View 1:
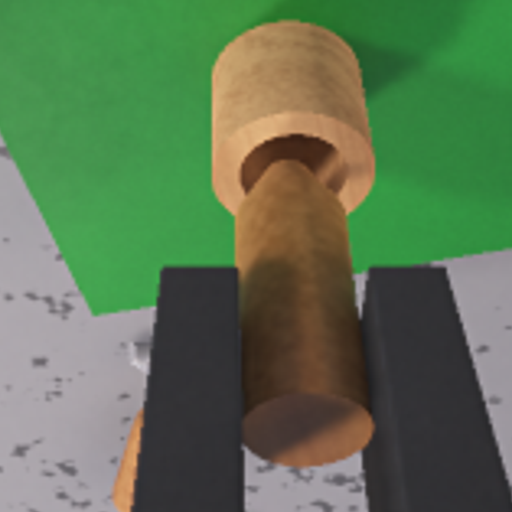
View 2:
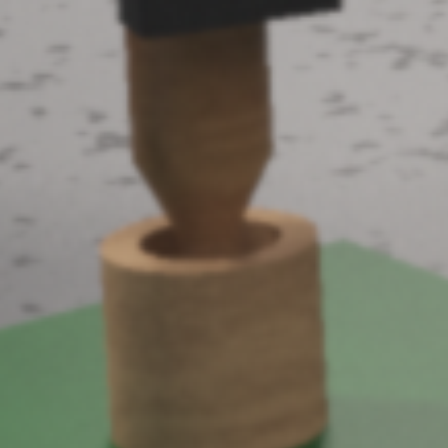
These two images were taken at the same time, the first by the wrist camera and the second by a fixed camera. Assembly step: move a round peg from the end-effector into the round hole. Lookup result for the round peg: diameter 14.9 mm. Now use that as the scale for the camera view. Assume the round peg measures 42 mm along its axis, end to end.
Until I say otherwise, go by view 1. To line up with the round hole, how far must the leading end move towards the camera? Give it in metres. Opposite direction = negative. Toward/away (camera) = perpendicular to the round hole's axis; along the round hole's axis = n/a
0.000

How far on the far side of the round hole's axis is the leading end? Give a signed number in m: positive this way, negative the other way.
0.000

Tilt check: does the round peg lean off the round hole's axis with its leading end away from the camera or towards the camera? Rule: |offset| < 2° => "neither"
neither

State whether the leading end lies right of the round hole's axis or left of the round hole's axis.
left
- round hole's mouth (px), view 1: (293, 174)
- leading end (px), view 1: (286, 175)
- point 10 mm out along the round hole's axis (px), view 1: (297, 226)
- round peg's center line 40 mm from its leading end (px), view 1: (305, 416)
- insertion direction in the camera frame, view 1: [0.00, -0.70, 0.71]
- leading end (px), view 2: (207, 235)
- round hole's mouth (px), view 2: (209, 239)
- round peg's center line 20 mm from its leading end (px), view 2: (197, 52)
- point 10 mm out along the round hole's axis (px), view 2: (204, 148)
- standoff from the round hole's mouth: 0.000 m
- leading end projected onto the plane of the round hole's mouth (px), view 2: (207, 237)
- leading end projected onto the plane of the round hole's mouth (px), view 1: (286, 174)
